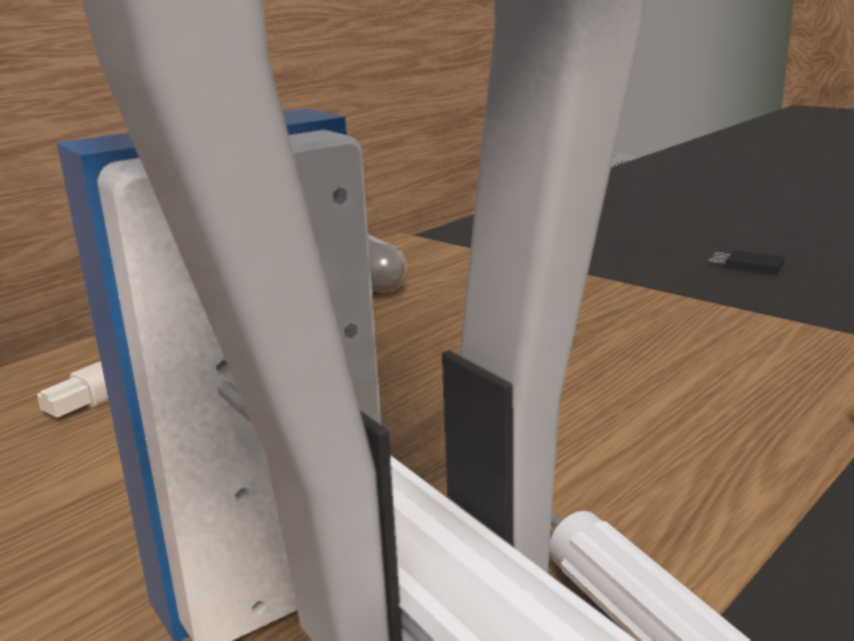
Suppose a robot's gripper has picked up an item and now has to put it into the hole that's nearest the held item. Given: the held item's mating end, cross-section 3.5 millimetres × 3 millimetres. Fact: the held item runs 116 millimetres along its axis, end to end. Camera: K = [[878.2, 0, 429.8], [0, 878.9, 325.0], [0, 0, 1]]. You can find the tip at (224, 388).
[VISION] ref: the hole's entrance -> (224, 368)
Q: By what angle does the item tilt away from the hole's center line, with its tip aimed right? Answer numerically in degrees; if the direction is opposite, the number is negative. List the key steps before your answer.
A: Tip at (224, 388)
50 mm back along its center line: (344, 494)
If it were straight, that would be at (344, 494)
The difference has a component of 0.0 px left
At about 5.66 px/mm, that's 0.0 / 5.66 = 0.0 mm
Its tail end leans asin(0.0 / 50) = 0° that way
So: 0
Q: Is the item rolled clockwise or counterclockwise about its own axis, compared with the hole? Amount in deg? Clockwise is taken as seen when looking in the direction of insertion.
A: 0°
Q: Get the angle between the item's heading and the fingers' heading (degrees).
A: 90°
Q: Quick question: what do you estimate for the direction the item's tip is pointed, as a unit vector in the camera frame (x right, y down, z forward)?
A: [-0.57, -0.29, 0.77]
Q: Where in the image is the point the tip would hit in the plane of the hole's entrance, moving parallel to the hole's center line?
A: (202, 368)
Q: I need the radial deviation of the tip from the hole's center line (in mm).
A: 5.0 mm
